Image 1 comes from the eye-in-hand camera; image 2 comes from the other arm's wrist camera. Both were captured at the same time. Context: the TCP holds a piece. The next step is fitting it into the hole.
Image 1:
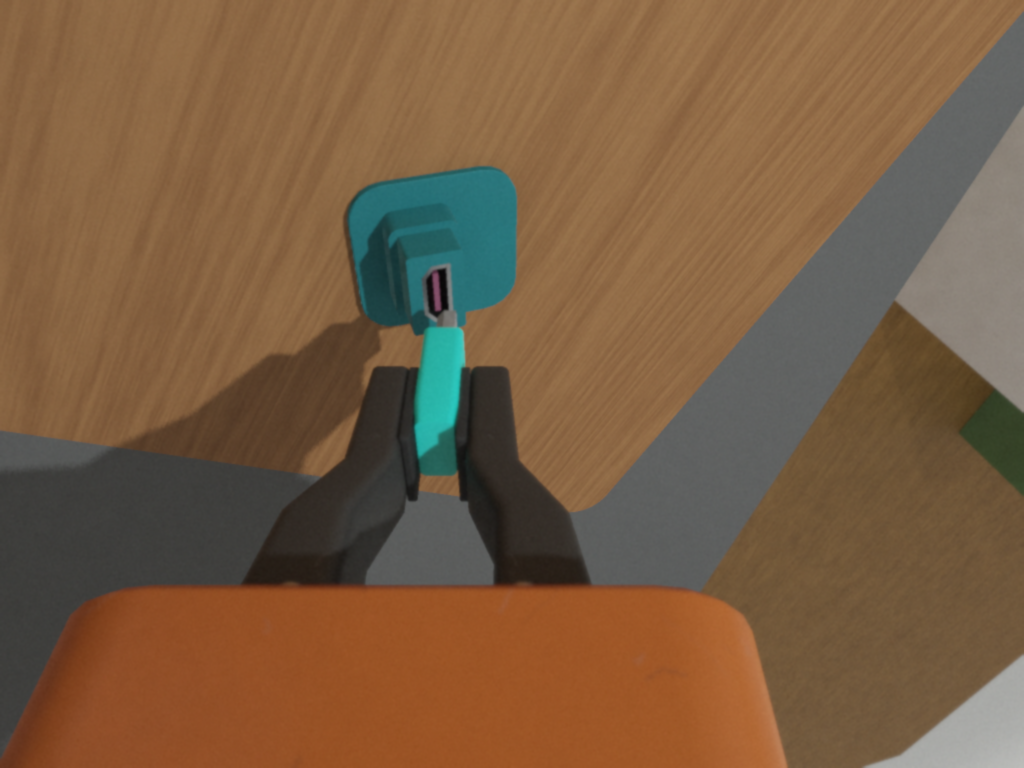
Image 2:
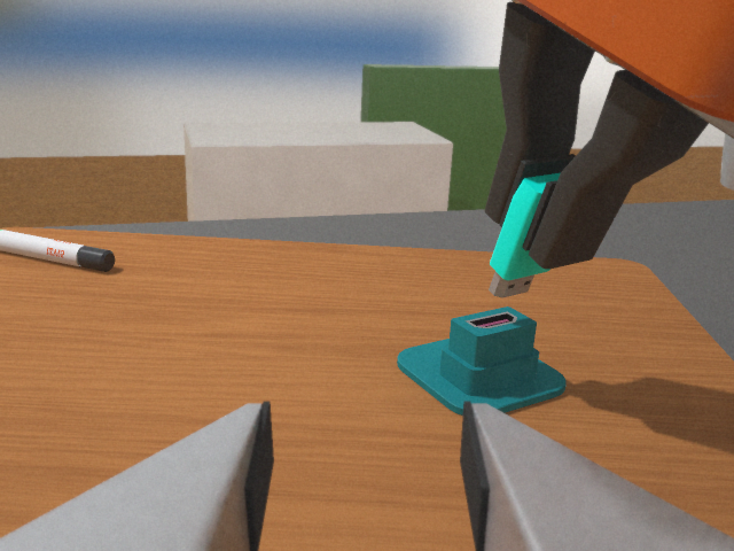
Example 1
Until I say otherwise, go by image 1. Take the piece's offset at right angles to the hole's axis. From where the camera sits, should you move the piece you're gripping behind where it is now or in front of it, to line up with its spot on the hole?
In front
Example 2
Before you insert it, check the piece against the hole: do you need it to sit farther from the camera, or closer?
Closer
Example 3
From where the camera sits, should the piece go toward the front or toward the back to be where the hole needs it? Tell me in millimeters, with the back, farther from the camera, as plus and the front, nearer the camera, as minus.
-5.0 mm
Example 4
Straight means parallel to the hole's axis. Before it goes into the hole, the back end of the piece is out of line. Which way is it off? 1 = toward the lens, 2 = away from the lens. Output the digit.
1
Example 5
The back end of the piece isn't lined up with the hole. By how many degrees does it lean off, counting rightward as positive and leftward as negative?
-17°
